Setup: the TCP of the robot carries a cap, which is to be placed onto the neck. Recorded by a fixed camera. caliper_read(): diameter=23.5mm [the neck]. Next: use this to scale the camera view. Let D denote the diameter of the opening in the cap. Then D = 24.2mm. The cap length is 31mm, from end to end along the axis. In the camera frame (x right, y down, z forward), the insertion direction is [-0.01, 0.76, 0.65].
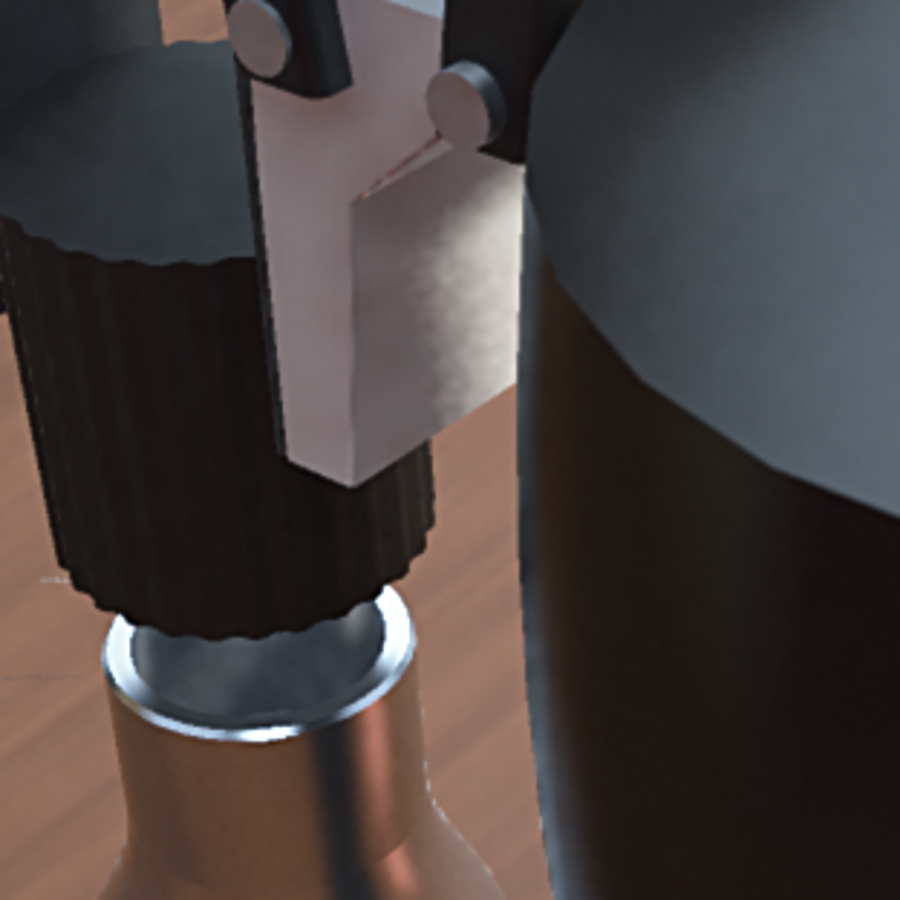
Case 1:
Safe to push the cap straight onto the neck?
No. Swing the cap's tail end 4° farther from the camera, pivoting on its leading end. Move the cap 1 mm closer to the camera. Then guide it straight on.
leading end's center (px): (245, 517)
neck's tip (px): (258, 637)
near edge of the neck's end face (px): (270, 729)
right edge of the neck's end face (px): (407, 620)
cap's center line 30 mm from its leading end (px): (196, 162)
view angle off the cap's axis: 52°
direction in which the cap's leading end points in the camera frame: [-0.02, 0.72, 0.70]
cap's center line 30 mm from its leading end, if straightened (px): (199, 147)
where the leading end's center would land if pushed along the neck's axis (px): (259, 627)
